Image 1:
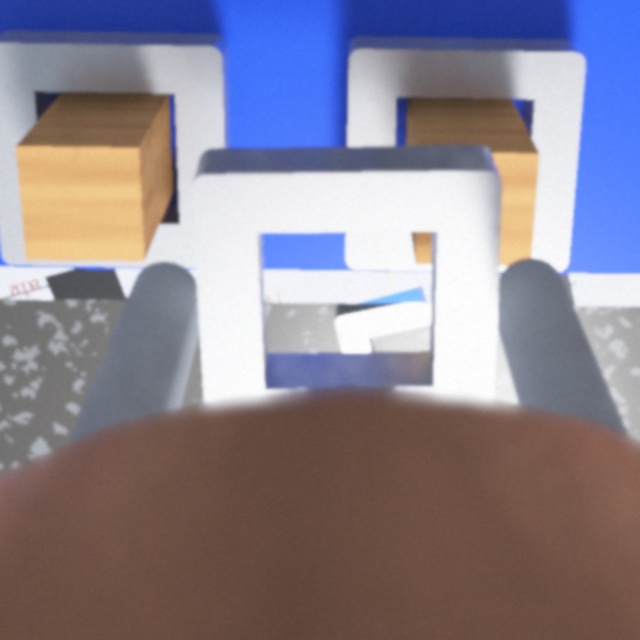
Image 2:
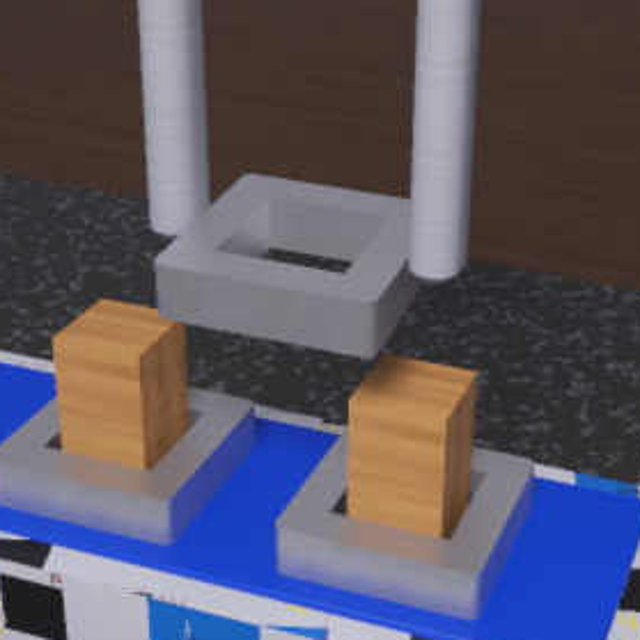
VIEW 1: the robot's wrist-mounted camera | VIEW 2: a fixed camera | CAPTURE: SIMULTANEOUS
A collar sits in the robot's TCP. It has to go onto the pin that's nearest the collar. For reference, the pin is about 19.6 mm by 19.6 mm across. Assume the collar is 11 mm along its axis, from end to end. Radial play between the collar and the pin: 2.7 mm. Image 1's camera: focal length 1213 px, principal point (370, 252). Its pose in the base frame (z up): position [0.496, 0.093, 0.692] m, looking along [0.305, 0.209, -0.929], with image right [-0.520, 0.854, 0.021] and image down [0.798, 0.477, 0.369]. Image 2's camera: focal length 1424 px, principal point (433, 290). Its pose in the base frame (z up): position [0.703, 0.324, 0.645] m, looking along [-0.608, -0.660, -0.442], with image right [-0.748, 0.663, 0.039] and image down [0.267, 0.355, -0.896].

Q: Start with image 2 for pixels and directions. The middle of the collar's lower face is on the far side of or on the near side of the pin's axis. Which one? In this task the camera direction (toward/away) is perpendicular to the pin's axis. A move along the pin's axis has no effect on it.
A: Far side

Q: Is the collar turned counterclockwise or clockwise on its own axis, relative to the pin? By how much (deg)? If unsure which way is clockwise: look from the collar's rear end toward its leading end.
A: Counterclockwise, 1 deg

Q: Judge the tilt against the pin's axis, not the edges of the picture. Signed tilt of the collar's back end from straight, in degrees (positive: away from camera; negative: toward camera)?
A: -3°

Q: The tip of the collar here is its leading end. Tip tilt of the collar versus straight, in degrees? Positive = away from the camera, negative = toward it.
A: +3°

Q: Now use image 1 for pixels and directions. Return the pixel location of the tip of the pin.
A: (476, 210)

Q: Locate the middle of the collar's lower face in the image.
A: (347, 278)

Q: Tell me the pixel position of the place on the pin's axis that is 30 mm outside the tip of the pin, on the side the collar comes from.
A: (498, 282)

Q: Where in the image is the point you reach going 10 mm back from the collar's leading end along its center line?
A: (348, 308)

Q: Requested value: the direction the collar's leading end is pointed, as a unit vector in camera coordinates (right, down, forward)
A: [-0.03, -0.41, 0.91]

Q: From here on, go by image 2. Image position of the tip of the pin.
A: (414, 385)

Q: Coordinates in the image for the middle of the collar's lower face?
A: (305, 286)

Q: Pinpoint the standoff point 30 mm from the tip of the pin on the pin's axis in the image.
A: (419, 245)

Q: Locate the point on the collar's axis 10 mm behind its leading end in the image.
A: (305, 239)

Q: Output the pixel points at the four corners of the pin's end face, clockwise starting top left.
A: (384, 354), (477, 372), (446, 420), (348, 399)

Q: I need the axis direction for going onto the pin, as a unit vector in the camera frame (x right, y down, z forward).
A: [-0.04, 0.90, 0.44]

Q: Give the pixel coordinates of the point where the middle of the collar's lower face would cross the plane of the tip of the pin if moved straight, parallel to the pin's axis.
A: (305, 375)

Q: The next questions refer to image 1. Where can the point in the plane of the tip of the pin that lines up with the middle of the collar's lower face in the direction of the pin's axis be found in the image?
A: (347, 232)

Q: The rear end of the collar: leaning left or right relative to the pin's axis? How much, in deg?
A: 0 deg
